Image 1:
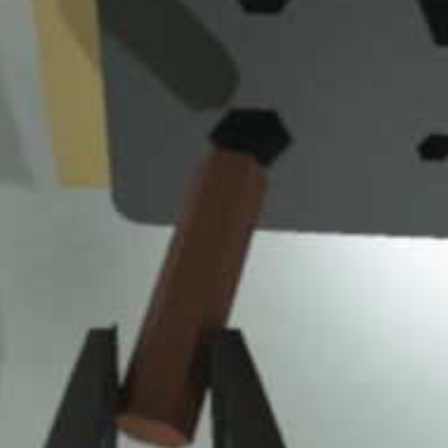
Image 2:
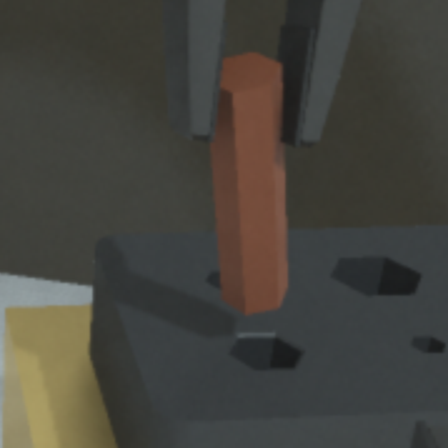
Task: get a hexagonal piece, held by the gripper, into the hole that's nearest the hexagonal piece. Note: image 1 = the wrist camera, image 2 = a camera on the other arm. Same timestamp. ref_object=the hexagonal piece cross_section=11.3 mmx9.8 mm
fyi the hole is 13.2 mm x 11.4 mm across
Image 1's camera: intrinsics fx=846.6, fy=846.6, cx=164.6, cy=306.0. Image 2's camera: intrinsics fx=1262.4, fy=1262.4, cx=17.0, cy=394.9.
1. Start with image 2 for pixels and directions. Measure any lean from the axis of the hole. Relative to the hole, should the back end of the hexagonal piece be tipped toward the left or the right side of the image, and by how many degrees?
Toward the right side, 8 degrees

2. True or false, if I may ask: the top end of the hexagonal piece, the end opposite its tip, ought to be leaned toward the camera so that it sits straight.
False

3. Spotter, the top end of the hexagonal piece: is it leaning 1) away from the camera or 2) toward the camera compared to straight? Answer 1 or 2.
2

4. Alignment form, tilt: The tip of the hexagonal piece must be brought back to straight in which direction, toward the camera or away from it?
The tip must be brought back 14° toward the camera.

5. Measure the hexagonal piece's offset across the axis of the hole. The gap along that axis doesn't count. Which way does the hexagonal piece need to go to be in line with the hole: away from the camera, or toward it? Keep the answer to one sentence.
It needs to go toward the camera.

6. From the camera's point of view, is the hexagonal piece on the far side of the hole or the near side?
The far side

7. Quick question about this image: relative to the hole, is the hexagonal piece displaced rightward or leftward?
It's displaced leftward.

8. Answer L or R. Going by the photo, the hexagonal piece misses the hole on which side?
L

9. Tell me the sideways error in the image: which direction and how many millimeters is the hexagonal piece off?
Left, 3 mm
